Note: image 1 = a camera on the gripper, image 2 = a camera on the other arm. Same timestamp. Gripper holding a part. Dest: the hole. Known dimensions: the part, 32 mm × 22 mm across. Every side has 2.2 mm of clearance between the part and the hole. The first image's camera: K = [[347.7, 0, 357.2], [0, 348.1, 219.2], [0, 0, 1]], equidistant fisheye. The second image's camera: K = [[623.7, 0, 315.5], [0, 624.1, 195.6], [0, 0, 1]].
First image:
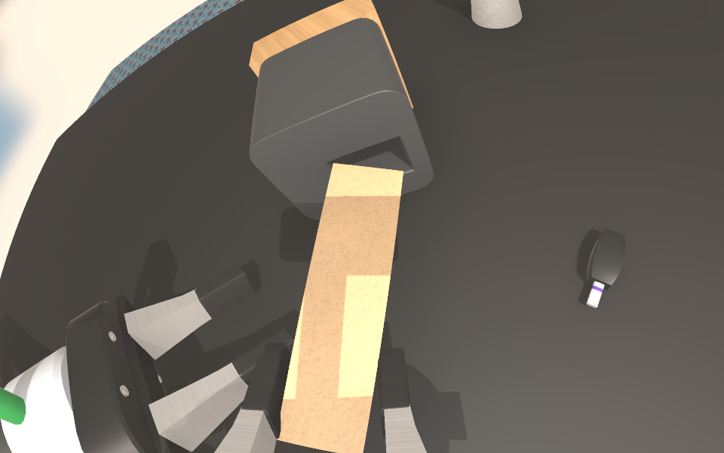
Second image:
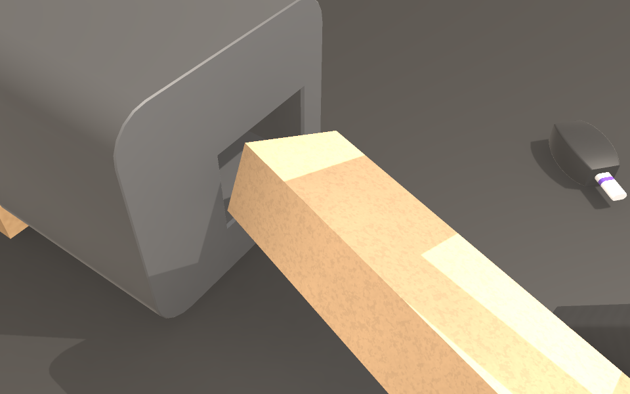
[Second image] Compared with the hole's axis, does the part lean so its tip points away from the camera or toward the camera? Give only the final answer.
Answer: Away
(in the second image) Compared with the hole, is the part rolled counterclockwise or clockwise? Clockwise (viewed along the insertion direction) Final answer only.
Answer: Clockwise
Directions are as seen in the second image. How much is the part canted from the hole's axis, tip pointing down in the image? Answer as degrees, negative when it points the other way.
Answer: -14
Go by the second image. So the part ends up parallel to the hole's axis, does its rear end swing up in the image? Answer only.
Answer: Yes
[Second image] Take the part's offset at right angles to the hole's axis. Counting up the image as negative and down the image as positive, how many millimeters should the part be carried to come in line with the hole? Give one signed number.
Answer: -1.1 mm
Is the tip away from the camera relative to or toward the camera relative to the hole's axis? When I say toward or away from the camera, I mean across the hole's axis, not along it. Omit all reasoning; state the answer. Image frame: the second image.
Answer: Toward
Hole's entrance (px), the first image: (371, 166)
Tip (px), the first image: (368, 179)
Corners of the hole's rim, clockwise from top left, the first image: (326, 163), (399, 137), (413, 170), (347, 192)
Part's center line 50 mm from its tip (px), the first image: (350, 281)
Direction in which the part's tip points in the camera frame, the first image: [0.16, -0.89, 0.42]
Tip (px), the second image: (283, 169)
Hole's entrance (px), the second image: (266, 156)
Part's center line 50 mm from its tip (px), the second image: (403, 286)
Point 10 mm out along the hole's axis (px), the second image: (293, 170)
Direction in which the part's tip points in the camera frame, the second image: [-0.60, -0.58, 0.55]
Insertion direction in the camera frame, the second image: [-0.82, -0.41, 0.40]
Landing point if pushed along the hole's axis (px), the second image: (260, 158)
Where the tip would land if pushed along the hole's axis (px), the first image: (365, 166)
